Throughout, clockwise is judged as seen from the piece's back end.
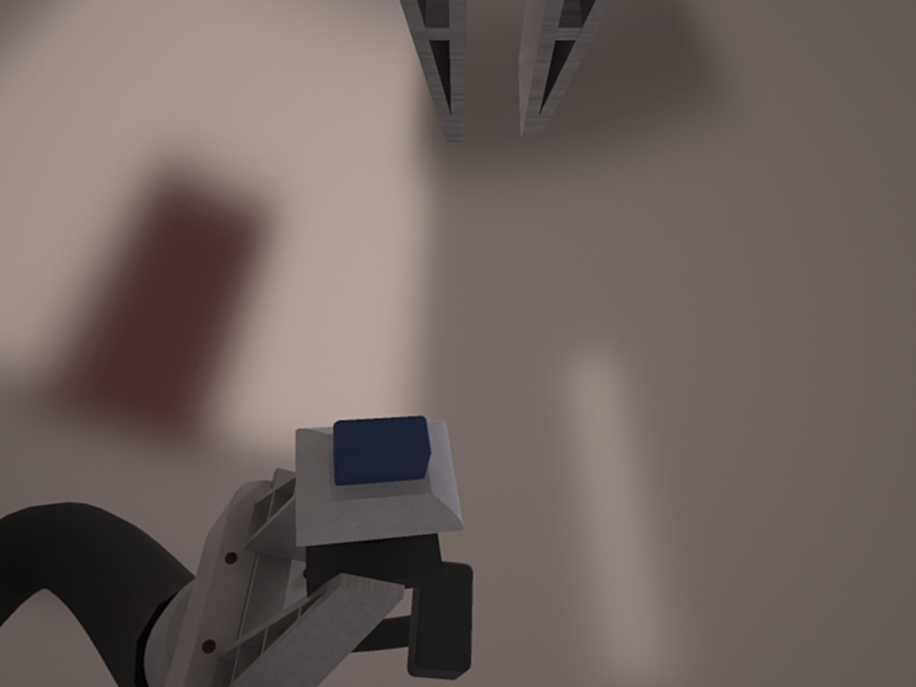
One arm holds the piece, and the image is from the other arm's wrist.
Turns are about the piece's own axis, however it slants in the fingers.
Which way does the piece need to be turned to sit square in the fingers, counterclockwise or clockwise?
counterclockwise
